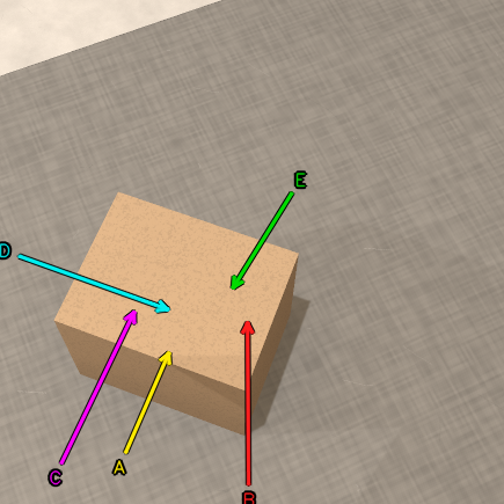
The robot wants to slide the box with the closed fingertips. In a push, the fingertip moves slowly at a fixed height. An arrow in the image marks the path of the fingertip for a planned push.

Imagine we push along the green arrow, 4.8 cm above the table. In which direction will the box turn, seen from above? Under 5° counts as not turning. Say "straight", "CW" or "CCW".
CW

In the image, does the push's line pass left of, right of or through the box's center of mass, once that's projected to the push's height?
Right of it

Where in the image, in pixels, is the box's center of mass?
(183, 317)

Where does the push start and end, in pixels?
From (291, 193) to (233, 287)
